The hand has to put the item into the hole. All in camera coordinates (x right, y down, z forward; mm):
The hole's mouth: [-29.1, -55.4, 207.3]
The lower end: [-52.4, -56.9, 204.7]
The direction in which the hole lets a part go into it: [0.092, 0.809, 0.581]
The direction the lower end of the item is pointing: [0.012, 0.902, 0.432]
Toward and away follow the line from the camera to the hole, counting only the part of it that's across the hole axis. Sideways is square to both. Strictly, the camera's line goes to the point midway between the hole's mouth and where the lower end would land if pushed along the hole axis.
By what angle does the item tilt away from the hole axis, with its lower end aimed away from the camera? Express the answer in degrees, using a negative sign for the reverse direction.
-9
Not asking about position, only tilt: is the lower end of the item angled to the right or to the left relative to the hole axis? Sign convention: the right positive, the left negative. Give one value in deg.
-7
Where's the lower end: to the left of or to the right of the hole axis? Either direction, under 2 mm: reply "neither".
Left
